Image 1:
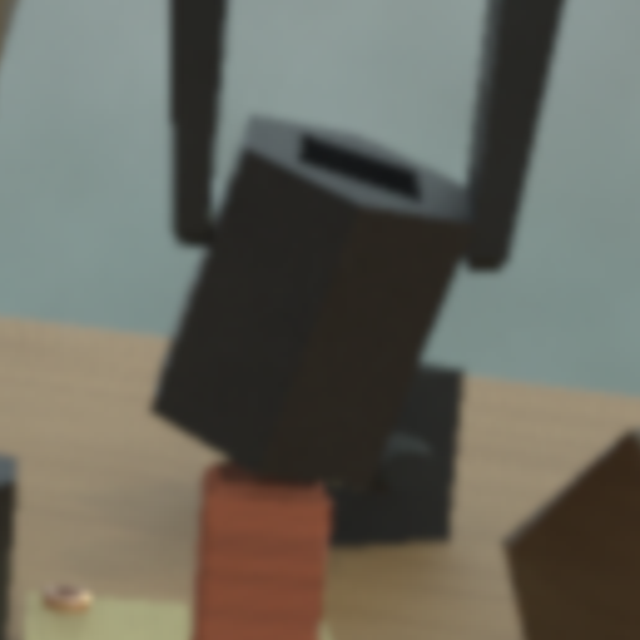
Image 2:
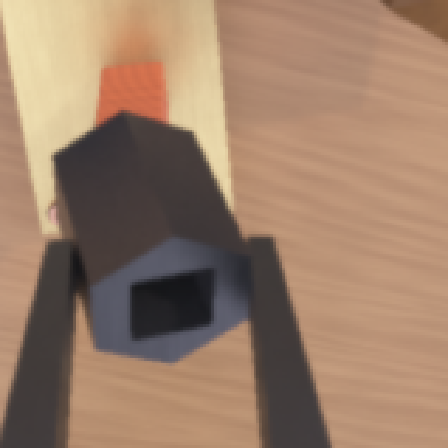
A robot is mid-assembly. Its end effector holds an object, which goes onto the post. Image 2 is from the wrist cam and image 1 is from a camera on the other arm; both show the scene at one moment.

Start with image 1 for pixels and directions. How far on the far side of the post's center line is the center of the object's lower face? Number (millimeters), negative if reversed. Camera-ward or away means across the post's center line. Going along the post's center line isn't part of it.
3.7

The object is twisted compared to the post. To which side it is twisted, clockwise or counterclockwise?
Clockwise

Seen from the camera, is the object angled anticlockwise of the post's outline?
No

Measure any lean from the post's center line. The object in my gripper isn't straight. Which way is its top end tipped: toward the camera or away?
Toward the camera.

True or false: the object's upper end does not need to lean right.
true

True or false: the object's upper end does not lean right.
false
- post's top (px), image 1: (266, 475)
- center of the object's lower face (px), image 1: (260, 426)
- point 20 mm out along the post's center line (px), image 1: (280, 290)
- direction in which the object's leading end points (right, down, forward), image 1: [-0.28, 0.90, 0.33]
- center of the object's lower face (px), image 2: (123, 174)
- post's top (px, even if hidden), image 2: (131, 179)
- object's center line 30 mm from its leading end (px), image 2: (170, 300)
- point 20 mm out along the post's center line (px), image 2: (127, 243)
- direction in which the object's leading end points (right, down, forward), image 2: [-0.25, -0.59, 0.77]
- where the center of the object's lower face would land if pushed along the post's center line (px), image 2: (124, 161)
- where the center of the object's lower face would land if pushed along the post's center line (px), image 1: (256, 466)
